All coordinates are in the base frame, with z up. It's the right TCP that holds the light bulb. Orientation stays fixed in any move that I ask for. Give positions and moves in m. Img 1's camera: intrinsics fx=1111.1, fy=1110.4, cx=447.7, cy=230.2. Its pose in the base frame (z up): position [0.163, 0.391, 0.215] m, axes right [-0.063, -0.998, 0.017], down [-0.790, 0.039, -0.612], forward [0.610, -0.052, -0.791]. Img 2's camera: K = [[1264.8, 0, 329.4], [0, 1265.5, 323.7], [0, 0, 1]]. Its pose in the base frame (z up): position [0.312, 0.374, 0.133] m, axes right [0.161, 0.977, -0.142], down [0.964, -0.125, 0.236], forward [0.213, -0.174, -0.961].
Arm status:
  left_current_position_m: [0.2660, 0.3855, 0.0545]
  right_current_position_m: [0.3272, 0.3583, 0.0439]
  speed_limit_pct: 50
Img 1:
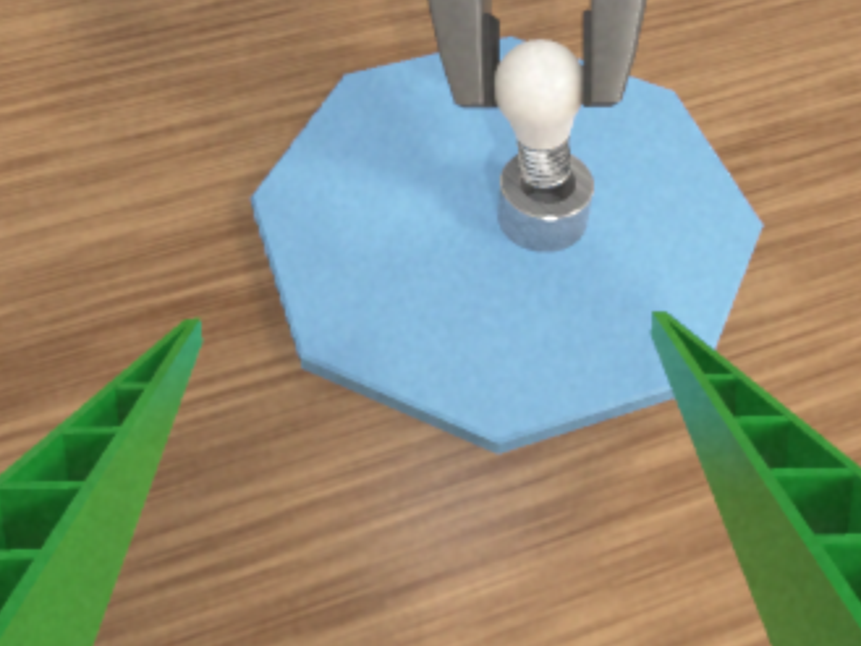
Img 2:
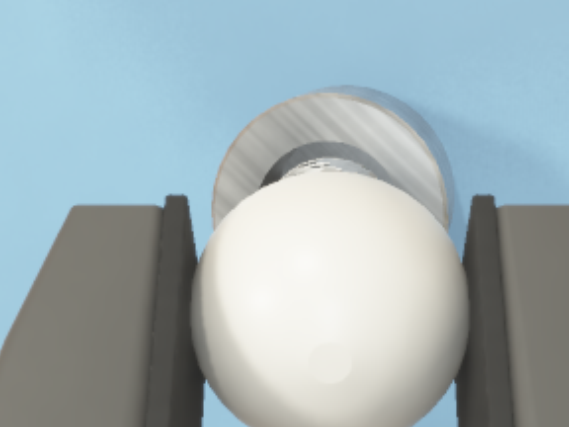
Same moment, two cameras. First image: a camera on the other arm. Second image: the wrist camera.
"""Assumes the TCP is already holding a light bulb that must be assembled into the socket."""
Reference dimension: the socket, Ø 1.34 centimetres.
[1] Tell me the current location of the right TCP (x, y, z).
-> [0.3272, 0.3583, 0.0439]
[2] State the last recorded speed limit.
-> 50%
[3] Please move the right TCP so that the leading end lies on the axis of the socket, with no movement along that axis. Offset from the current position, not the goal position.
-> [-0.0001, -0.0007, 0.0000]
